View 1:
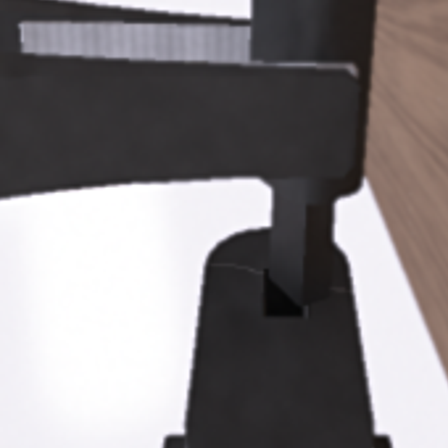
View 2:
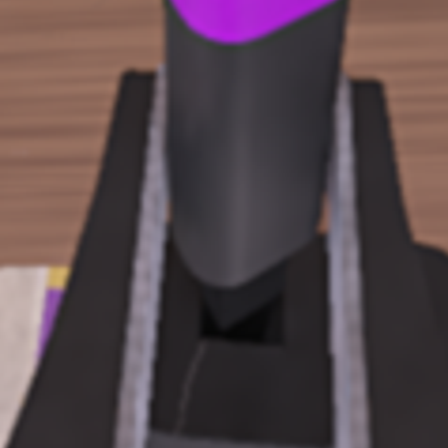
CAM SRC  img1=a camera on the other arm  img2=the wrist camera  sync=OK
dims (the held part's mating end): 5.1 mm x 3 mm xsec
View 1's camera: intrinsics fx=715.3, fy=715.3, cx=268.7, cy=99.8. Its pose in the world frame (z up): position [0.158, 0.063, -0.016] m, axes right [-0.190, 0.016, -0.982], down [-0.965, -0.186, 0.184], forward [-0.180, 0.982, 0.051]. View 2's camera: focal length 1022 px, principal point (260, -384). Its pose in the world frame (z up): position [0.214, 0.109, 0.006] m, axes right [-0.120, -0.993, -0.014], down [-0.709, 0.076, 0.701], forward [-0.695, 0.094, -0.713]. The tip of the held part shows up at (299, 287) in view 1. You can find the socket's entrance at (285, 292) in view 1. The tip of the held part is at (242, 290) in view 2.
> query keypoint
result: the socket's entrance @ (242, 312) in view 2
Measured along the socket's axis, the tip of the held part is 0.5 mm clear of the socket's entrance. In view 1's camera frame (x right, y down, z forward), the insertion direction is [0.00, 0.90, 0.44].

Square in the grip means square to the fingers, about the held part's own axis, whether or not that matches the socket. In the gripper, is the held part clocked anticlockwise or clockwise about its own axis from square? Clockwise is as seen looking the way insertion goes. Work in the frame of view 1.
Anticlockwise
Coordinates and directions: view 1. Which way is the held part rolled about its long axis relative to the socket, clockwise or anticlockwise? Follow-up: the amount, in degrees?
31° anticlockwise
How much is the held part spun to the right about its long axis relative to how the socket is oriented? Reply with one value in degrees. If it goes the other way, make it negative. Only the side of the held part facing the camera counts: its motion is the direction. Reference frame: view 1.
31
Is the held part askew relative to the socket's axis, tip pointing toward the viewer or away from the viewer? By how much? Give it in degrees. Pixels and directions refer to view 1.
7° toward
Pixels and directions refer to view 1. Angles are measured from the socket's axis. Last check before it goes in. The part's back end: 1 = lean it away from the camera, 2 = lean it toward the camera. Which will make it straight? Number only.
2
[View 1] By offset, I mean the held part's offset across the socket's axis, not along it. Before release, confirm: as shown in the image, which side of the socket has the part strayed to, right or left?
Right
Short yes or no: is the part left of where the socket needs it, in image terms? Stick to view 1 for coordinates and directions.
No
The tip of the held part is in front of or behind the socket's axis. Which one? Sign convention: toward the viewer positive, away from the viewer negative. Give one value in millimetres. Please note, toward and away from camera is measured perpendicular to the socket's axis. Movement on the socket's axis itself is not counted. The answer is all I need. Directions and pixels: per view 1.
-0.1
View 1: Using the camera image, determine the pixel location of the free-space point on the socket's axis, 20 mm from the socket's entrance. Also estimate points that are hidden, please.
(288, 83)
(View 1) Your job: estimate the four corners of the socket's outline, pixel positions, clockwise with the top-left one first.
(264, 270), (305, 270), (308, 316), (264, 316)
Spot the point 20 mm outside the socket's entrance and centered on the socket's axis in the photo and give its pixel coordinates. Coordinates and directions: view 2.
(291, 160)
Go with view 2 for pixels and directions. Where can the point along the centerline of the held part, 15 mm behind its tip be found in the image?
(248, 172)
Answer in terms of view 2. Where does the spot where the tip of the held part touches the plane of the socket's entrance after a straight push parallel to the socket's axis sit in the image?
(241, 293)
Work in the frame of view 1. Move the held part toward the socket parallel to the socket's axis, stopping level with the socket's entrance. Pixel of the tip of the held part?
(298, 291)
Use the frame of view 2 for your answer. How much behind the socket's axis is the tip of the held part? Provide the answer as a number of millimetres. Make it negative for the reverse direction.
1.1
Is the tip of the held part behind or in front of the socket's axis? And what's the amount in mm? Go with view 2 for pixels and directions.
1.1 mm behind
